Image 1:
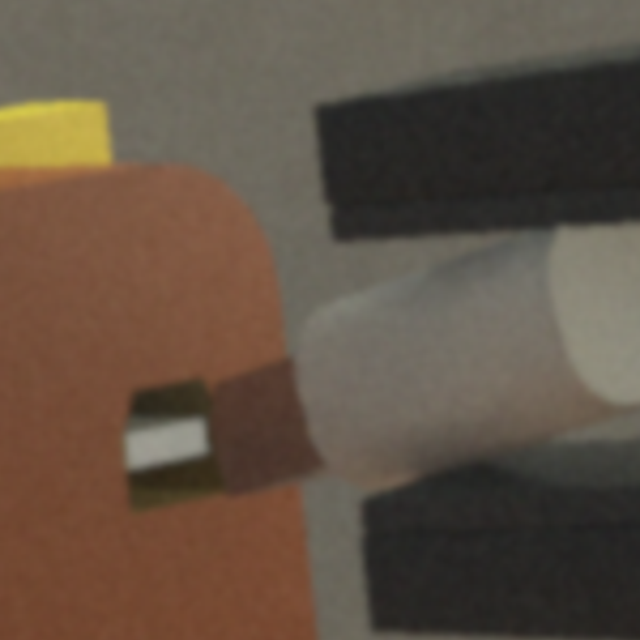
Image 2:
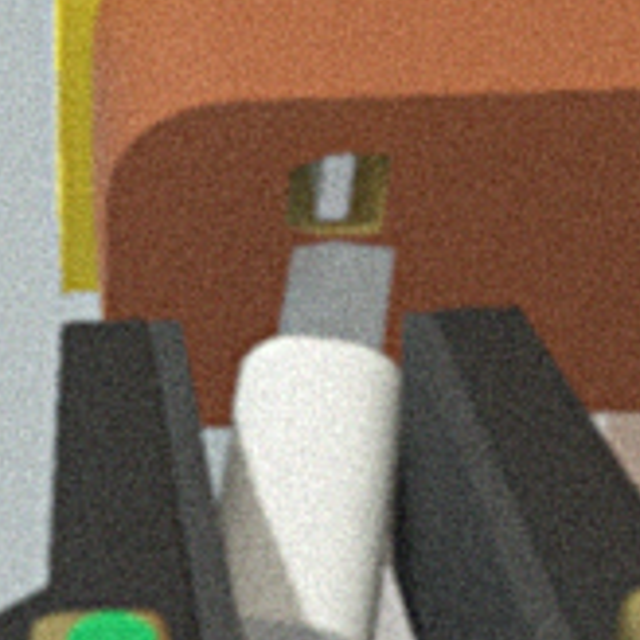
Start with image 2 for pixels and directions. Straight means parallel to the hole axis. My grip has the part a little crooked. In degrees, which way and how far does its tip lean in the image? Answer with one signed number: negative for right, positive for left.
-13°

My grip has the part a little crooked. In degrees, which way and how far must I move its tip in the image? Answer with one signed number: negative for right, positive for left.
13°

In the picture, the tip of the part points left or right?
right

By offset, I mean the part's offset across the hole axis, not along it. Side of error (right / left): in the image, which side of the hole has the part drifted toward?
Left

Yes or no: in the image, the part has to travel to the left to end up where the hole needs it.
No

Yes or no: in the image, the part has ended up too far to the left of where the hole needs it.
Yes

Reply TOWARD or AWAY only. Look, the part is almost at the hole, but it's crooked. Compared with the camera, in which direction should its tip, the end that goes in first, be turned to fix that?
TOWARD

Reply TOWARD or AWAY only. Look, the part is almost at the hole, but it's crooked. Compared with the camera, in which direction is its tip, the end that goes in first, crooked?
AWAY

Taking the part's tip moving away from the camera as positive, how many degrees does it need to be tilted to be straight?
-3°
